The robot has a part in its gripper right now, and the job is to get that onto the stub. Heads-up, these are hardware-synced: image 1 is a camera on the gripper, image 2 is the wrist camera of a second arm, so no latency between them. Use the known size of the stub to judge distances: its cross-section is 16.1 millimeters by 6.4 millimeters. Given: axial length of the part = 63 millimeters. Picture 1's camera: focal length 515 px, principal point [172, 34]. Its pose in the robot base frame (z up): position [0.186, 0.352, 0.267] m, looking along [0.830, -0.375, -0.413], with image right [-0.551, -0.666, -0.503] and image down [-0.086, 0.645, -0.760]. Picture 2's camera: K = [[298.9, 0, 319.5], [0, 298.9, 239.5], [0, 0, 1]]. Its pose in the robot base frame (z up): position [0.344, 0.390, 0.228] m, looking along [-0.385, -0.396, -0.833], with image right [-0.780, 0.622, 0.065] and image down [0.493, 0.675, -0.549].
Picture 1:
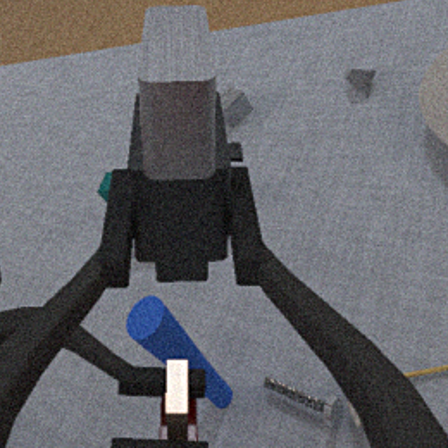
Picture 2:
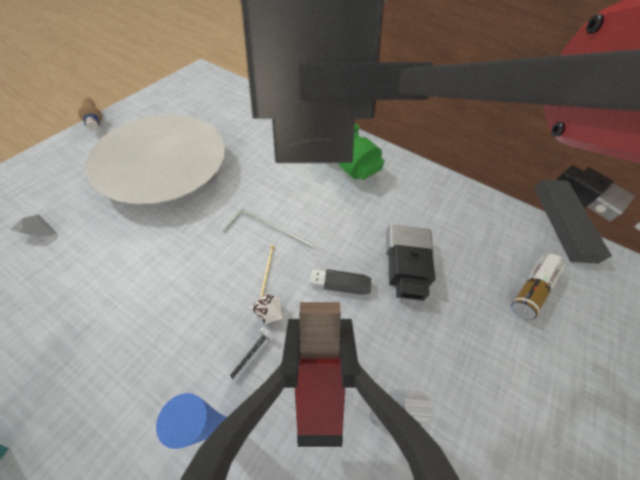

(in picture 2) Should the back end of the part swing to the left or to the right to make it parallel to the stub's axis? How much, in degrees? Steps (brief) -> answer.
Leading end at [313, 158]
30 mm back along its center line: [313, 44]
If it were straight, that would be at [312, 44]
The difference has a component of 0.1 px to the right
At about 3.77 px/mm, that's 0.1 / 3.77 = 0.0 mm
Its back end leans asin(0.0 / 30) = 0° that way
=> 0 degrees

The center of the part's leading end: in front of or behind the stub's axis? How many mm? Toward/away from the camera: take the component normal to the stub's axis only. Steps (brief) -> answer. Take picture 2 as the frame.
Picture 2: leading end at [313, 158], stub at [320, 307]
Picture 1: leading end at [181, 246], stub at [176, 385]
Let g be the gap along the axis, d the offset away from picture 2's camera, and s the offset to the right in picture 2
s ≈ -1.9 mm
In picture 2 it looks 45.4 mm out along the axis: 0.76 g + 0.65 d + 0.01 s = 45.4
In picture 1 it looks 2.5 mm across the axis (right is positive): 1.0 d - 0.03 s = 2.5
Solving: g = 57.7 mm, d = 2.4 mm
=> 2.4 mm behind
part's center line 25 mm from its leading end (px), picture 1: [179, 174]
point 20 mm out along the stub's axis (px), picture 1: [175, 343]
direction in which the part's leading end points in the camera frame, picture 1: [0.03, 0.91, 0.42]
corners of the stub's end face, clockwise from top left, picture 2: [300, 302], [339, 302], [340, 313], [299, 313]
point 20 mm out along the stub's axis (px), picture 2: [320, 264]
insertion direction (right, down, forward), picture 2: [0.00, 0.88, 0.47]
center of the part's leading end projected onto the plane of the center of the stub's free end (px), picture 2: [315, 303]
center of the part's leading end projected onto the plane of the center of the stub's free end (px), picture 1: [184, 379]

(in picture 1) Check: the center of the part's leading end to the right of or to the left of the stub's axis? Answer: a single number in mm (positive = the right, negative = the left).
2.5
